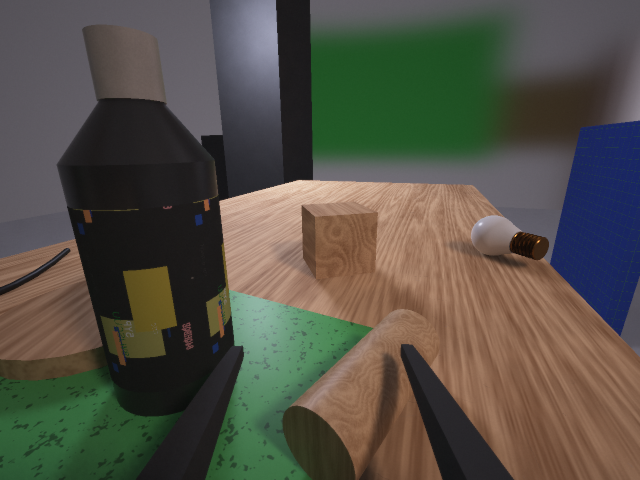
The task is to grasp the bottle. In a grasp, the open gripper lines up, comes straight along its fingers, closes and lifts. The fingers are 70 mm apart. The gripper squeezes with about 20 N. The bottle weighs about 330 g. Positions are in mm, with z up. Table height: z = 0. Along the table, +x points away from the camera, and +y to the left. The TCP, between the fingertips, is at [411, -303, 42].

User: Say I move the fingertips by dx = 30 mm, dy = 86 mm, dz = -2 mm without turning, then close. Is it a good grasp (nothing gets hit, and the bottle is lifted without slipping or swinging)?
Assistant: Yes

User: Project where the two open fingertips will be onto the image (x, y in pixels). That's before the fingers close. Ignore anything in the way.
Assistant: [98, 319] and [227, 318]

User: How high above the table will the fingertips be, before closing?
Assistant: 40 mm

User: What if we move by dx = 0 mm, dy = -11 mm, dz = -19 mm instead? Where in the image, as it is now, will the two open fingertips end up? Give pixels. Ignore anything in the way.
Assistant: [270, 385] and [421, 383]

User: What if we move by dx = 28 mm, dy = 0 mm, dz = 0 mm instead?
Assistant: [255, 317] and [387, 316]

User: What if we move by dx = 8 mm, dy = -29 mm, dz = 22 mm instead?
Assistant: [308, 298] and [464, 296]
